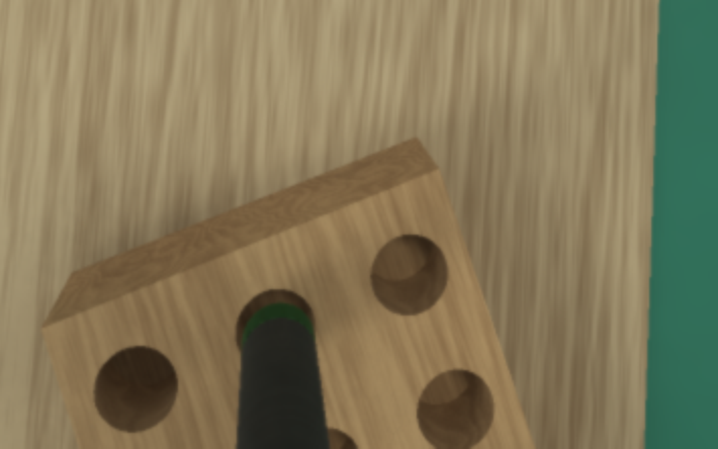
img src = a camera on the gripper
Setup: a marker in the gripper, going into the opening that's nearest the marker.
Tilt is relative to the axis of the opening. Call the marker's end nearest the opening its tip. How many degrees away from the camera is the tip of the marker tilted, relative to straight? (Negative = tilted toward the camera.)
2.3°
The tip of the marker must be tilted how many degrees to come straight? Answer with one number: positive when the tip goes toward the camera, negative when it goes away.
+2.3°
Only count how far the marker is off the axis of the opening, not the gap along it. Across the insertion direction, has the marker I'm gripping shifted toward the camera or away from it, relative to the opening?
It has shifted toward the camera.
